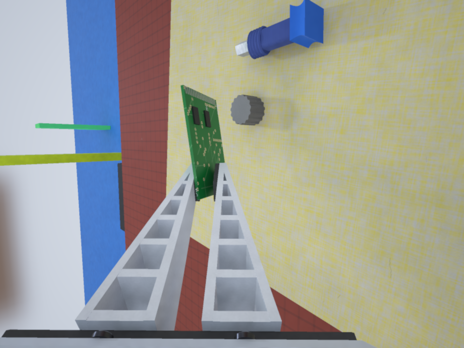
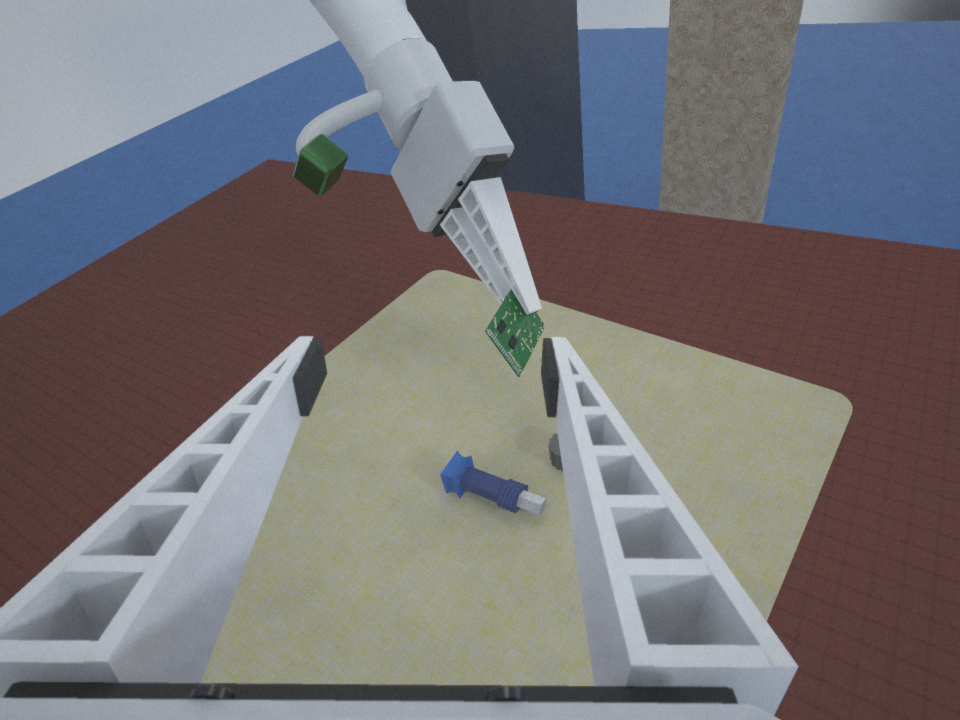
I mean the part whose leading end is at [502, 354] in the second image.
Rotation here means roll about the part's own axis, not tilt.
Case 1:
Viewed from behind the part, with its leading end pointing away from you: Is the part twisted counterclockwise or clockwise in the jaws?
Counterclockwise
